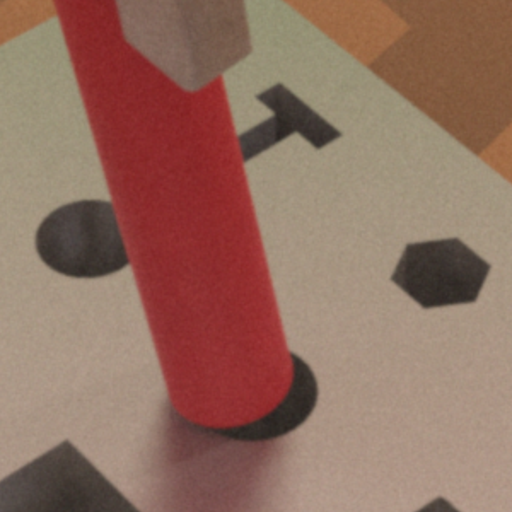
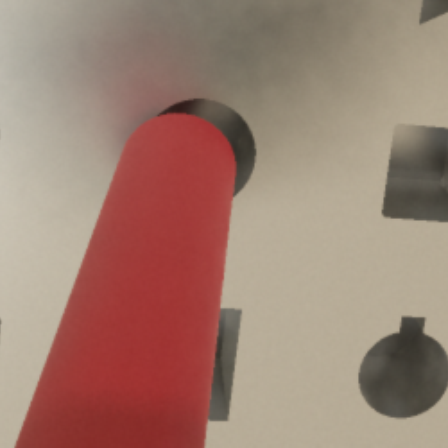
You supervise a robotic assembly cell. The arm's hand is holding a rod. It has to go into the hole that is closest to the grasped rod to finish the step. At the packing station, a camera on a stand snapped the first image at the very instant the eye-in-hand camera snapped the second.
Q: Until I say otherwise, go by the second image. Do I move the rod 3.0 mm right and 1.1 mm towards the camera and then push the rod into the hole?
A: Not yet. Swing the rod's tail end 7° right and 5° towards the camera, pivoting on its leading end. Then make that move, and guide it straight in.
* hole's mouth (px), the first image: (253, 391)
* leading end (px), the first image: (229, 378)
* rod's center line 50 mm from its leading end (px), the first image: (154, 97)
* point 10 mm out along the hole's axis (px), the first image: (252, 339)
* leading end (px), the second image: (178, 167)
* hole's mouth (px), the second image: (198, 154)
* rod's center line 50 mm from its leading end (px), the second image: (130, 370)
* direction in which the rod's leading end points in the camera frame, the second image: [-0.02, -0.28, 0.96]
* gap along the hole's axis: 1.4 mm
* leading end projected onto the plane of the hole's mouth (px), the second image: (177, 164)
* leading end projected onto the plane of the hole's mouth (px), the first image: (230, 385)

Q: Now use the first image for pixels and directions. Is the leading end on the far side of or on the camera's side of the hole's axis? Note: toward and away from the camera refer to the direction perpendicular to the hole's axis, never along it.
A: far side

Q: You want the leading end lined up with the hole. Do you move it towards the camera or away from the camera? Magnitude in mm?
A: towards, 1.2 mm

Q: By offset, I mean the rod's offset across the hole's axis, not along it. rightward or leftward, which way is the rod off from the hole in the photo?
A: leftward

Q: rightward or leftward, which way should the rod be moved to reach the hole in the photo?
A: rightward
